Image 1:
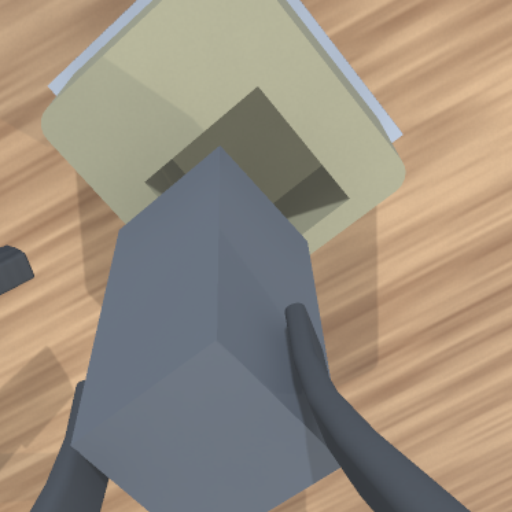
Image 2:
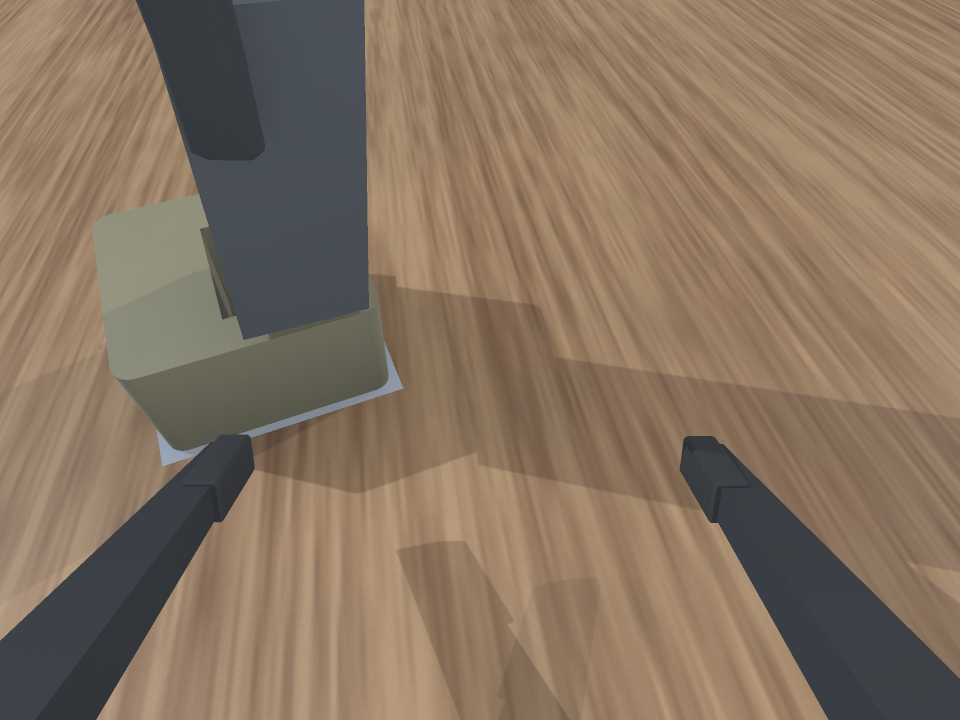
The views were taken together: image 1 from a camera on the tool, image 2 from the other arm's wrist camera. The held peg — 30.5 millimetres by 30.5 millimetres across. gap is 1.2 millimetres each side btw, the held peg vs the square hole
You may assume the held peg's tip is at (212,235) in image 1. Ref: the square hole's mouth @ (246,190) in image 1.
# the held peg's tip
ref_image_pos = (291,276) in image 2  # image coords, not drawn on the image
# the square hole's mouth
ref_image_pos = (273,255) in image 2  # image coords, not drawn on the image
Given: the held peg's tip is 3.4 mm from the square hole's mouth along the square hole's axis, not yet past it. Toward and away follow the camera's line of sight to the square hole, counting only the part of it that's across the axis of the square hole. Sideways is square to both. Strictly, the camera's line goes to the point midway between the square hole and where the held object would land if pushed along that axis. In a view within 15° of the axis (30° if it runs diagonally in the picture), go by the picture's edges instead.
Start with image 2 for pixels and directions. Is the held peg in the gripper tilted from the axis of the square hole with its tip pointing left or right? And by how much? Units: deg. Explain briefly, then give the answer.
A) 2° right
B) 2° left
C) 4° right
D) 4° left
Tip at (291,276)
50 mm back along its center line: (262,107)
If it were straight, that would be at (239,102)
The difference has a component of 21.3 px right
At about 5.46 px/mm, that's 21.3 / 5.46 = 3.9 mm
Its back end leans asin(3.9 / 50) = 4° that way, so its tip points left
Answer: D
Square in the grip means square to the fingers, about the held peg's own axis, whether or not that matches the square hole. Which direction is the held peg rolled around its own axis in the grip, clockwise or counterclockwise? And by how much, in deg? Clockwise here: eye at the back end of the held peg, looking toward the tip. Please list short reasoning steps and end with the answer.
Across its tip, its midline runs from (229,290) to (350,263)
Square in the fingers, that would run from (228,275) to (353,278)
So it's rolled about 19° counterclockwise
Answer: Counterclockwise, 19°
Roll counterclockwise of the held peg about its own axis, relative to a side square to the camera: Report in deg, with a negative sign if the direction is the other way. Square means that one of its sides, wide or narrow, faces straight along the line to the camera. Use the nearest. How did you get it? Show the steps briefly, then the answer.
Across its tip, its midline runs from (229,290) to (350,263)
Square to the camera, that would run from (228,284) to (352,269)
So it's rolled about 7° counterclockwise
Answer: 7
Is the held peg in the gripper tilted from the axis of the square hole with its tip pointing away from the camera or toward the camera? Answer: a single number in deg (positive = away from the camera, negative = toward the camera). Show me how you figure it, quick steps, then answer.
If it were straight, the held peg would be seen about 42° from end-on
It's seen about 40° from end-on
Its back end leans 42 - 40 = 2° toward the camera, so its tip points away from the camera
Answer: 2
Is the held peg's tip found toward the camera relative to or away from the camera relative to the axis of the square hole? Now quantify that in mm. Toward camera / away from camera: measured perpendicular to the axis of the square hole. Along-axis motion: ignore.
Toward, 11.9 mm
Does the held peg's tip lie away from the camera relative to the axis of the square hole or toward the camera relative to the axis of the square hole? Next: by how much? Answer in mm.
Toward, 11.9 mm
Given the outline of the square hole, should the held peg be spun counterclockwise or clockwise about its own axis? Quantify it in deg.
Clockwise, 1°
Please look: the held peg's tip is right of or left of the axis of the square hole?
Right
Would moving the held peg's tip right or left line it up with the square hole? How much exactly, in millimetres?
Left, 2.7 mm
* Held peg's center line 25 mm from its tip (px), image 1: (211,289)
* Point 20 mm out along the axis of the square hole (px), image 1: (247,220)
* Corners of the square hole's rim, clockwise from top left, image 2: (199,228), (318,200), (351,283), (222,319)
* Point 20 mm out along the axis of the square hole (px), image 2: (255,198)
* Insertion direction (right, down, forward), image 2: [-0.04, 0.55, 0.83]
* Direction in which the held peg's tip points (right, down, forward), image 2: [-0.13, 0.53, 0.84]
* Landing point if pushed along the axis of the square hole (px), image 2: (294,285)
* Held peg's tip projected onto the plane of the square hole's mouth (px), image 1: (213,230)
